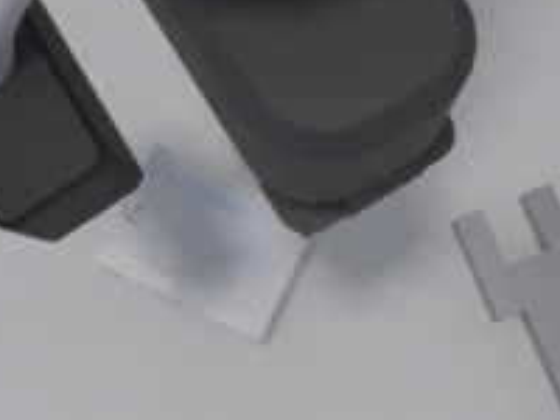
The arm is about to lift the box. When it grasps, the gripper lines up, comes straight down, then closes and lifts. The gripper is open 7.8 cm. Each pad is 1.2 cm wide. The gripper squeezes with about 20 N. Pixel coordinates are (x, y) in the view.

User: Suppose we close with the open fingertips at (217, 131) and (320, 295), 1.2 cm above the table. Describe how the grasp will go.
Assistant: It slips out as the fingers close.
